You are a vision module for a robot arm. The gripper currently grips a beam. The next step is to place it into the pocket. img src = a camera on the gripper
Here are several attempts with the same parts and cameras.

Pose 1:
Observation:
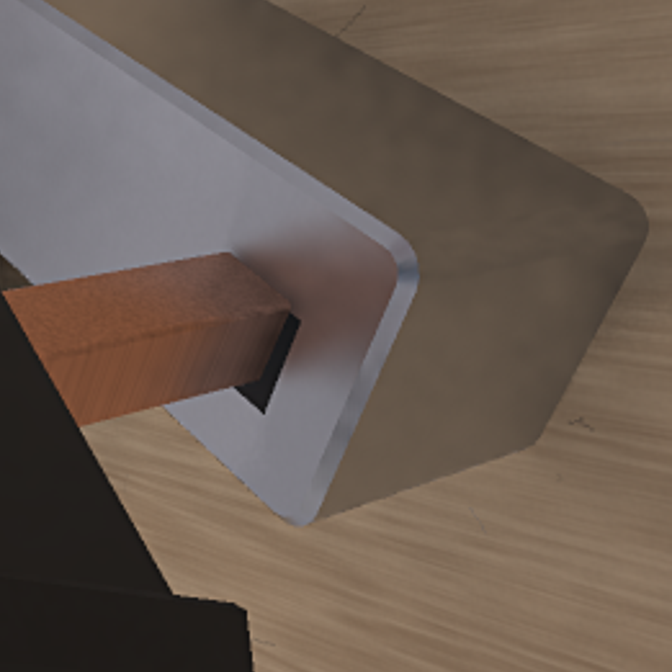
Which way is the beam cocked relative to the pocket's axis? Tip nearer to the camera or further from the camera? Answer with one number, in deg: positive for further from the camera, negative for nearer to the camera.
1
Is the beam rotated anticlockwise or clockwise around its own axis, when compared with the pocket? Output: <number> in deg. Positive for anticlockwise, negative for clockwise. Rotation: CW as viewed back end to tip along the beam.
-2
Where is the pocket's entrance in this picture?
(243,336)
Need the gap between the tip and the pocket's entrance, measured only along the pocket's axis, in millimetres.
0.4

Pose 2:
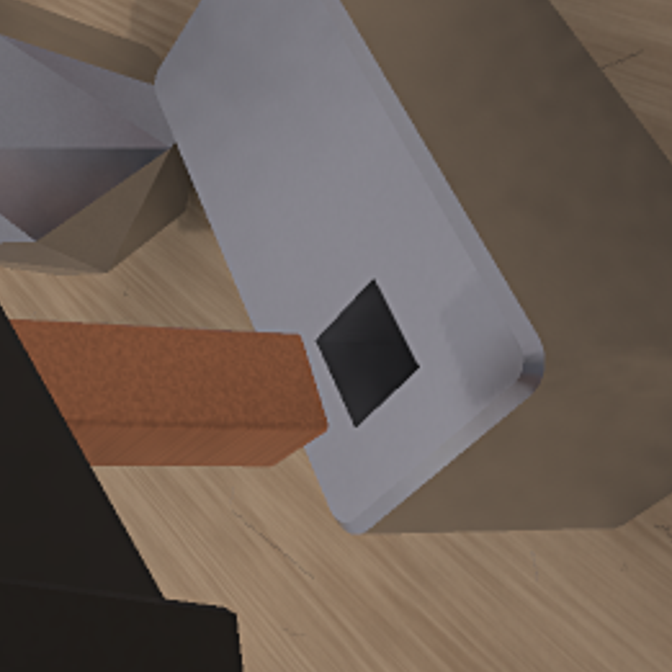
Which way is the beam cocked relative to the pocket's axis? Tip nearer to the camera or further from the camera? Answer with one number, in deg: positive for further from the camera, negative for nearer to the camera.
0
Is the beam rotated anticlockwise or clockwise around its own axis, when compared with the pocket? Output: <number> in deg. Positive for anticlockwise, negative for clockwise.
-9
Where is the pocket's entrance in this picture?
(364,353)
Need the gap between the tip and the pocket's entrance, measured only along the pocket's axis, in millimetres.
16.4

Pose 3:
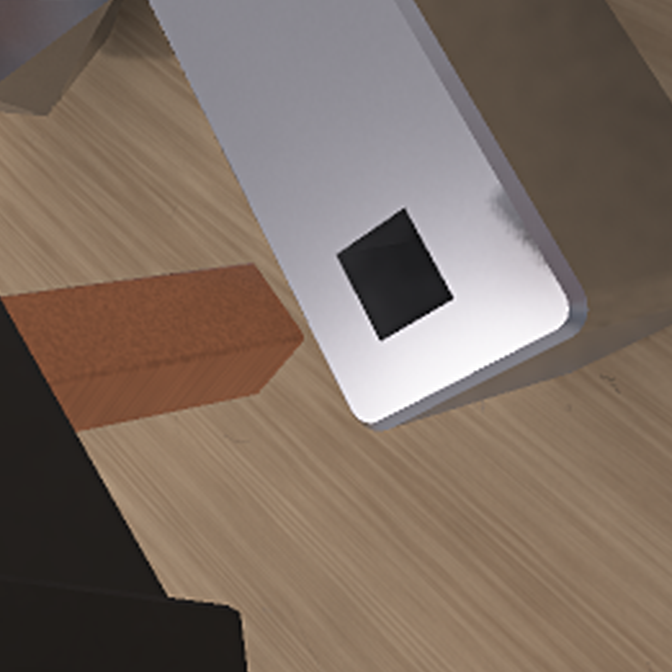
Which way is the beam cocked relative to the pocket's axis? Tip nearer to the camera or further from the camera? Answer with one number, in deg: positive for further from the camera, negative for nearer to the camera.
-2
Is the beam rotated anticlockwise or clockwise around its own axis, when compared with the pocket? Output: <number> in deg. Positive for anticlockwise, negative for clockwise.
13
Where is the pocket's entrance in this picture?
(392,275)
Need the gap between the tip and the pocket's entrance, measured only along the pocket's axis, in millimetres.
26.6

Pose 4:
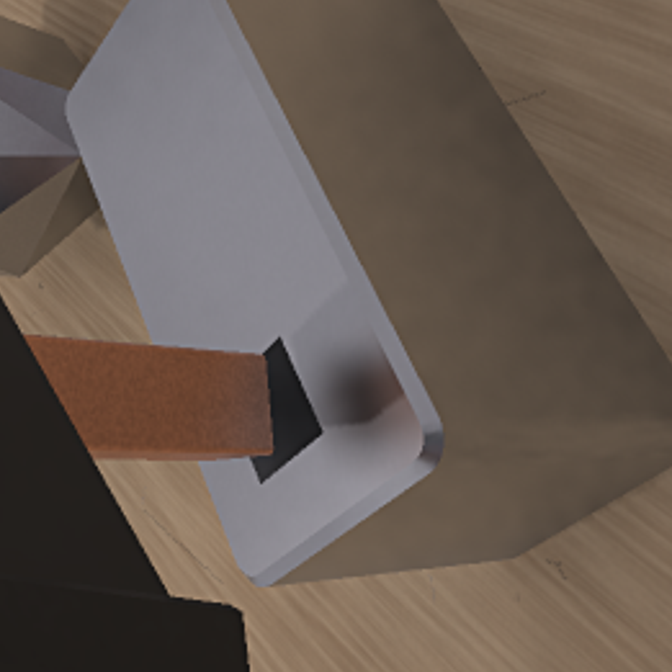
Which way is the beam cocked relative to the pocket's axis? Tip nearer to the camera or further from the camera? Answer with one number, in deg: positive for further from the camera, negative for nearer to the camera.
7
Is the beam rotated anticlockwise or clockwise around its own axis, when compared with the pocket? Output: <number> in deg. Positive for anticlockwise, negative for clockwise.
-23
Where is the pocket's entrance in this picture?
(270,410)
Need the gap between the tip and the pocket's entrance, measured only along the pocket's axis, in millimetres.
8.4

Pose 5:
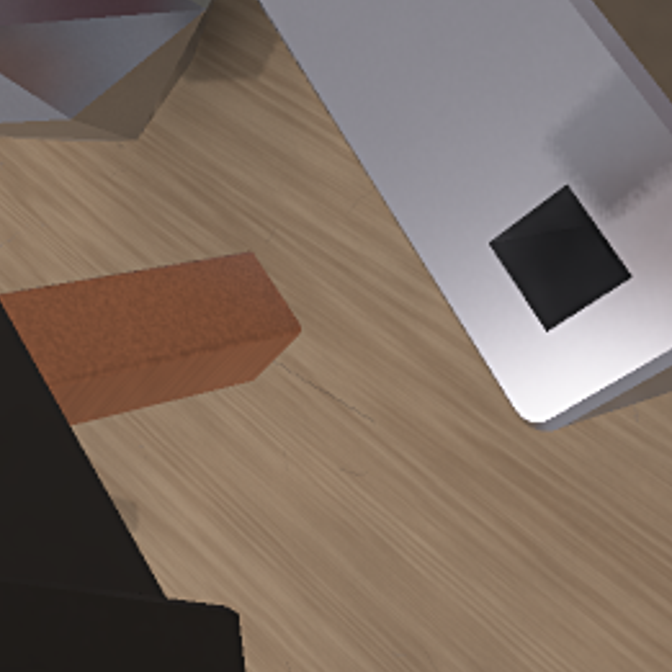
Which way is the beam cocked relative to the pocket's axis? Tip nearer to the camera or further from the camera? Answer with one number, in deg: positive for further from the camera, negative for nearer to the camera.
-1
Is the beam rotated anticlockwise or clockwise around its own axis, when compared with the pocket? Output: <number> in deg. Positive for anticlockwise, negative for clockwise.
5
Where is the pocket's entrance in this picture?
(556,259)
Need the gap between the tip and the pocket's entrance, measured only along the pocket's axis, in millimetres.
33.2

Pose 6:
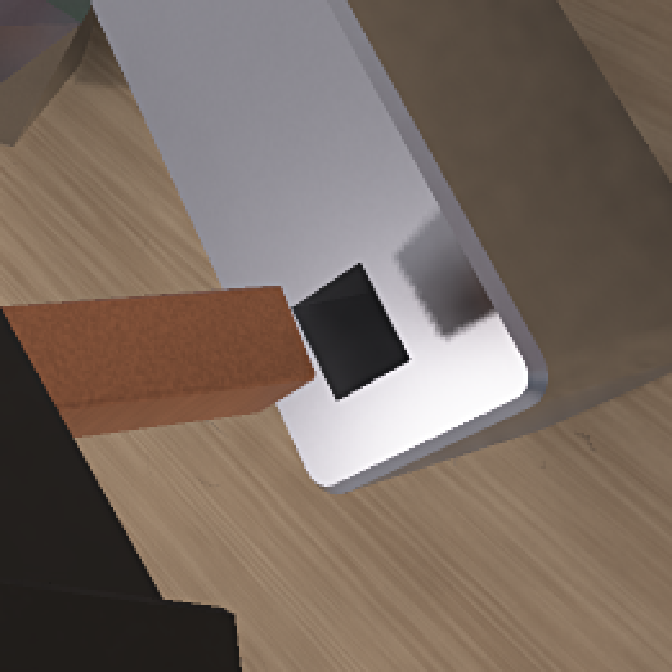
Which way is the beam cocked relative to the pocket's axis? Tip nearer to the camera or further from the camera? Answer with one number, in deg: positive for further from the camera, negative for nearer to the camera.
-4
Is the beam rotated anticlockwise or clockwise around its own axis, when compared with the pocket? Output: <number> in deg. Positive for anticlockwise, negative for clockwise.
0
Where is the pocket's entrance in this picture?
(348,332)
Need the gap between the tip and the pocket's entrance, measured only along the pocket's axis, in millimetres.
16.2

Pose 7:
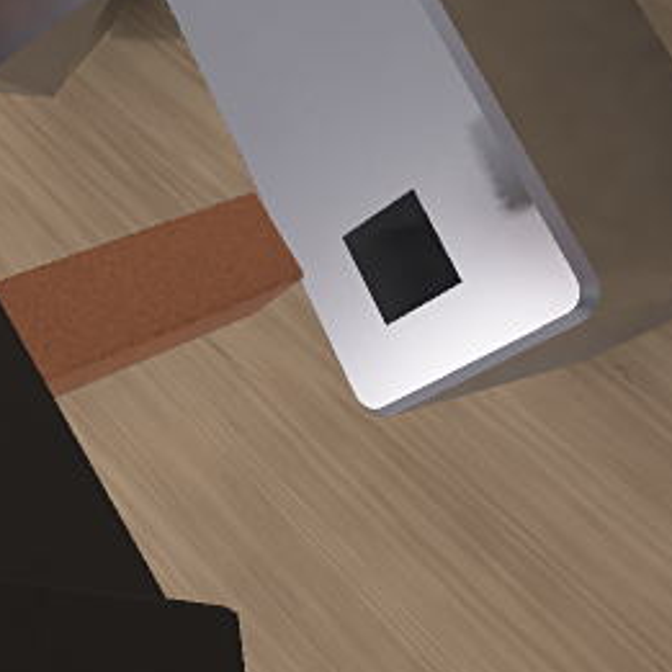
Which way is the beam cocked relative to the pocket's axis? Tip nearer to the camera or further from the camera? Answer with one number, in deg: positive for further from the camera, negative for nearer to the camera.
-2
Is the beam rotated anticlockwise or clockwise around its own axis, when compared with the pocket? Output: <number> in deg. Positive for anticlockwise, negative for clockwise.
1
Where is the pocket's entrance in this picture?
(399,258)
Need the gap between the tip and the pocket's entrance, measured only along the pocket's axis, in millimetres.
24.2

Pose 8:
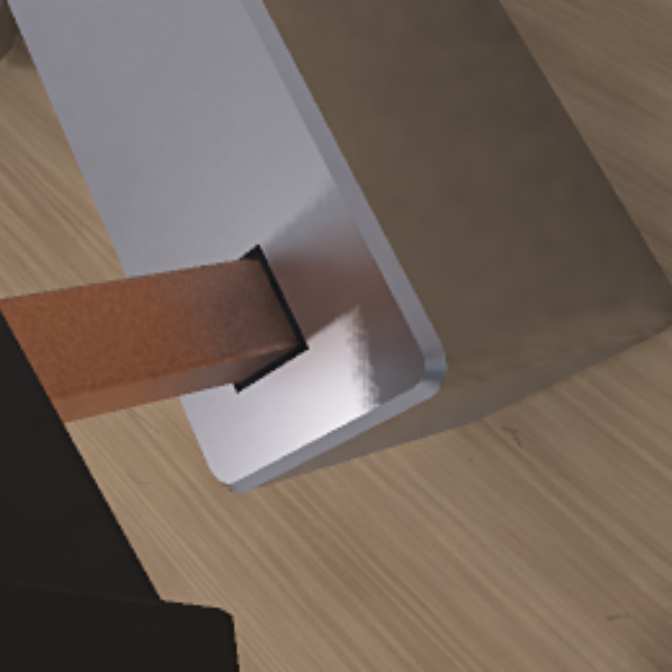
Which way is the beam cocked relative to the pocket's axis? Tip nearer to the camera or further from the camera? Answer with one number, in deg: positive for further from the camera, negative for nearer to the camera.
0
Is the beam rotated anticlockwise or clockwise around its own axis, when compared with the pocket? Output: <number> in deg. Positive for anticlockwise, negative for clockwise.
0
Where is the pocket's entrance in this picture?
(247,320)
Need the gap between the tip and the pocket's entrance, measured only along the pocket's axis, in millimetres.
0.2
